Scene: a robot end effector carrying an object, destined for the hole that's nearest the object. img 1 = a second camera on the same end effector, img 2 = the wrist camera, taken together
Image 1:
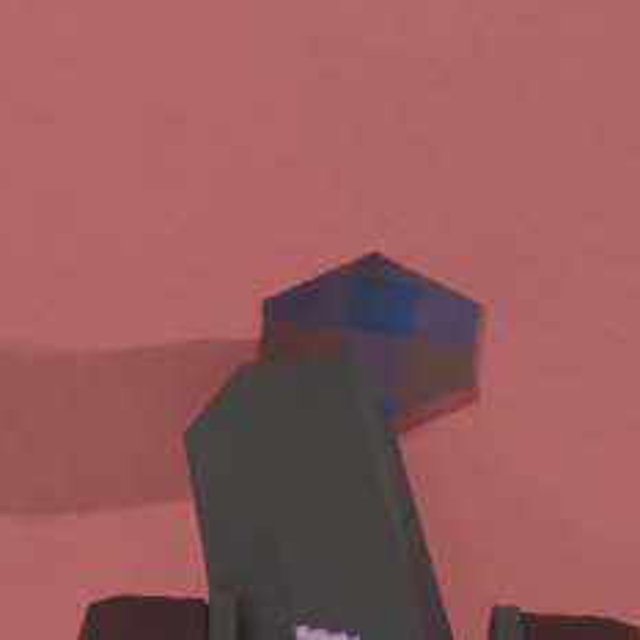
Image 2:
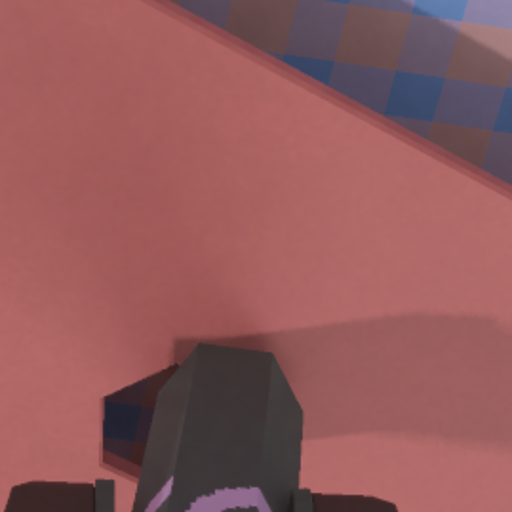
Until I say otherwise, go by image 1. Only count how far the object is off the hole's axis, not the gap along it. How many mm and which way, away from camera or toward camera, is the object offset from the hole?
4.2 mm away from the camera.
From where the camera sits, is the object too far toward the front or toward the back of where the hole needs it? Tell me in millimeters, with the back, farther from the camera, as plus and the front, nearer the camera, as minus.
+4.2 mm
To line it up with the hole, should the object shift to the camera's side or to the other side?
the camera's side
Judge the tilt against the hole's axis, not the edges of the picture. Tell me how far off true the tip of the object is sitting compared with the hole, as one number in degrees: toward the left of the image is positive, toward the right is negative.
9°
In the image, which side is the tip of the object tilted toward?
Left
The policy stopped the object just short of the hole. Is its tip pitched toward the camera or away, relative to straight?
Its tip is pitched toward the camera.
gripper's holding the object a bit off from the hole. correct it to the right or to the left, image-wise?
to the right
